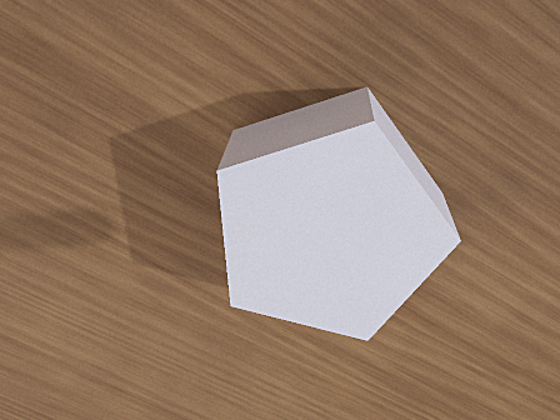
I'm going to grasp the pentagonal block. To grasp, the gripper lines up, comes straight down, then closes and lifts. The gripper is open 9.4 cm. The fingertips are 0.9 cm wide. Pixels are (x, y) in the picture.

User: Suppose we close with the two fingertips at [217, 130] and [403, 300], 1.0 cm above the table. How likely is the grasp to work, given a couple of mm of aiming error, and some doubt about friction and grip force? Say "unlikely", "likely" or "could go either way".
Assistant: likely
